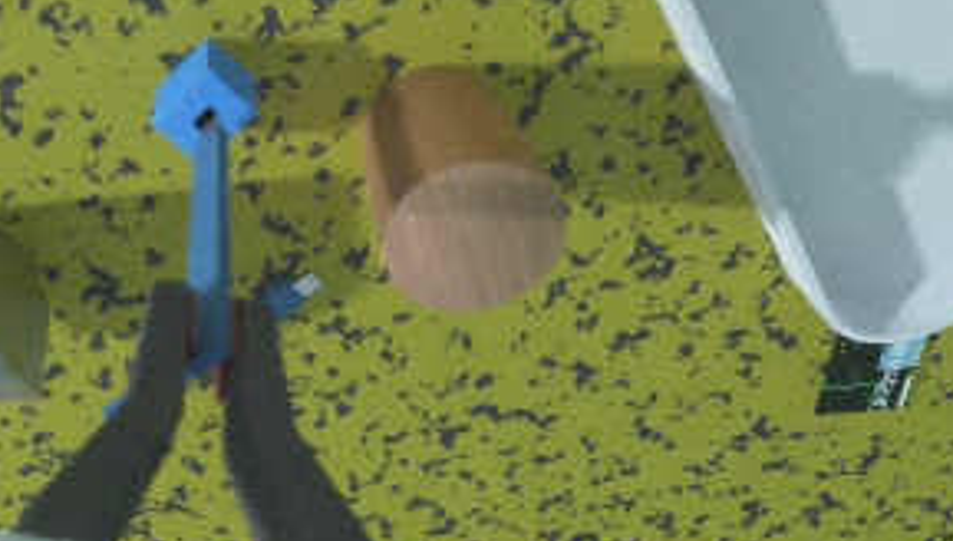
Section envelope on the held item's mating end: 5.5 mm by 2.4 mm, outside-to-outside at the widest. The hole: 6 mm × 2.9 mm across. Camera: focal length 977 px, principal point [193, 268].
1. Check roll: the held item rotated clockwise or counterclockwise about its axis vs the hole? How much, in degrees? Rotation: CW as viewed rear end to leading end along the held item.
Can't tell exactly from this view: probably between 11° clockwise and 25° counterclockwise. A closer look or another angle would help.
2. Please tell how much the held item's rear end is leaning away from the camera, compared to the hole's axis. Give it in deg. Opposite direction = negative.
0
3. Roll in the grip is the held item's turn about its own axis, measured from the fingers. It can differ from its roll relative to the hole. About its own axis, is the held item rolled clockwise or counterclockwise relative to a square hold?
Clockwise
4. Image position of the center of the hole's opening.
[204, 118]
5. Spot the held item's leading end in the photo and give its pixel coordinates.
[211, 127]
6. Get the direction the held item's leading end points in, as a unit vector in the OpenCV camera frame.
[0.02, -0.58, 0.82]
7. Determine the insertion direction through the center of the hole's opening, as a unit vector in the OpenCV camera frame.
[0.02, -0.58, 0.82]
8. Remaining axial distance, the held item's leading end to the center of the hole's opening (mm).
4 mm
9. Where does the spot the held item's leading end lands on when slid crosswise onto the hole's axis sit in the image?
[204, 126]
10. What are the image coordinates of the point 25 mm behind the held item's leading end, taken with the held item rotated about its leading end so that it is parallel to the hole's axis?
[210, 182]
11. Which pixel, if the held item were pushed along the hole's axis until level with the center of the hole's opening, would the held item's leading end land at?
[211, 119]
